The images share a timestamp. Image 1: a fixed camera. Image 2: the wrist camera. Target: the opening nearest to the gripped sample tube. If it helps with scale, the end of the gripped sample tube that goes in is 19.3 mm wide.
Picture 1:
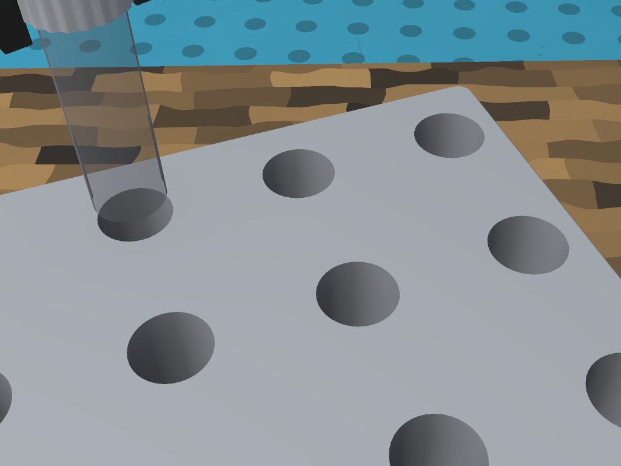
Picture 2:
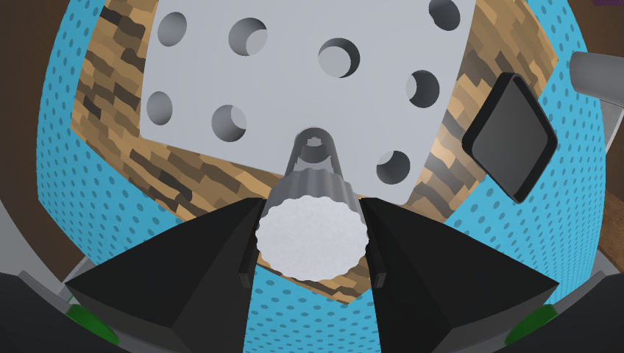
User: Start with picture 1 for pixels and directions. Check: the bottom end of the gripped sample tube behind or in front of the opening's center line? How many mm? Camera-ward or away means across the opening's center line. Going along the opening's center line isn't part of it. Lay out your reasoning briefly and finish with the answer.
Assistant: Picture 1: tip at (130, 198), opening at (135, 214)
Picture 2: tip at (314, 146), opening at (313, 145)
Let g be the gap along the axis, d the offset away from picture 1's camera, and s the offset to the right in picture 1
s ≈ -0.1 mm
In picture 1 it looks 4.2 mm out along the axis: 0.73 g + 0.69 d = 4.2
In picture 2 it looks 0.6 mm out along the axis: 0.28 g + 0.93 d - 0.22 s = 0.6
Solving: g = 7.2 mm, d = -1.6 mm
So: In front, 1.6 mm
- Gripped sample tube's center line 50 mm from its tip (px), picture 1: (86, 31)
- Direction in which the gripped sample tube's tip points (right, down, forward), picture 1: [0.03, 0.69, 0.72]
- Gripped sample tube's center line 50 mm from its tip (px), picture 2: (313, 197)
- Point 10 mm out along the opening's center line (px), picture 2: (313, 151)
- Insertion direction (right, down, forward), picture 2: [0.02, -0.41, 0.91]
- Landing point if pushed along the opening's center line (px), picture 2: (314, 142)
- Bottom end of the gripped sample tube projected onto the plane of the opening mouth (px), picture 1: (135, 218)
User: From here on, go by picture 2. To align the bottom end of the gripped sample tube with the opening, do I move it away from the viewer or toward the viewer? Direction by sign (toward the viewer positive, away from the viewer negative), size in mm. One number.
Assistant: -1.5
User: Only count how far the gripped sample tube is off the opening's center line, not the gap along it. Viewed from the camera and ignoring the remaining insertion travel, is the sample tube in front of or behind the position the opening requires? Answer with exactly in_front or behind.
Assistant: in_front
